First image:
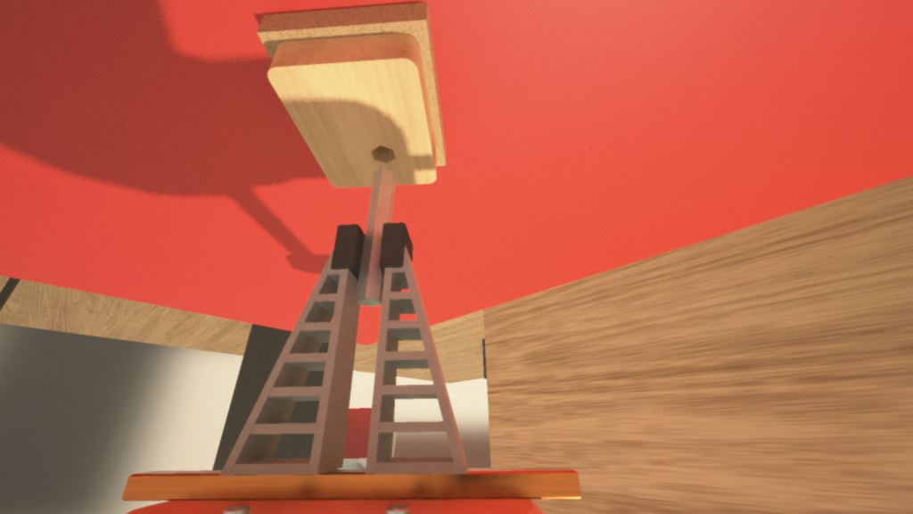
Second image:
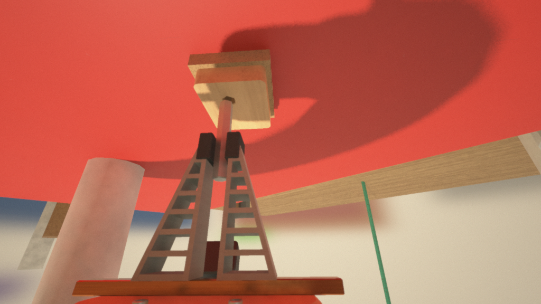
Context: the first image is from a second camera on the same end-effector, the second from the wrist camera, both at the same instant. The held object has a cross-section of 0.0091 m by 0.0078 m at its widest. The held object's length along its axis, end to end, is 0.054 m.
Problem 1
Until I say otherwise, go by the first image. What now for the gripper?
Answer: Move the held object 1.4 mm left and 4.2 mm towards the camera. Then slide it straight in.
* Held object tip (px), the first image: [385, 174]
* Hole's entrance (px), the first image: [383, 155]
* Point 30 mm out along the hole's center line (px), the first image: [376, 218]
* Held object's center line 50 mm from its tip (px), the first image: [370, 290]
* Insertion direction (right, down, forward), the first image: [-0.01, -0.88, 0.47]
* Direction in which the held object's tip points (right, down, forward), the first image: [0.01, -0.89, 0.45]
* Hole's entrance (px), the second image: [228, 101]
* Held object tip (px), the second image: [226, 103]
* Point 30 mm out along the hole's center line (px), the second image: [225, 137]
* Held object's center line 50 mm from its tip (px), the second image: [220, 172]
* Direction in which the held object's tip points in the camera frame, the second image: [-0.03, -0.90, 0.44]
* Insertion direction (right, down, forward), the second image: [-0.01, -0.91, 0.42]
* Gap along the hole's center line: 5.6 mm
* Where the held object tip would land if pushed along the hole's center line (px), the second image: [227, 96]
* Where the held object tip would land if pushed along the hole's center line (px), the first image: [386, 163]
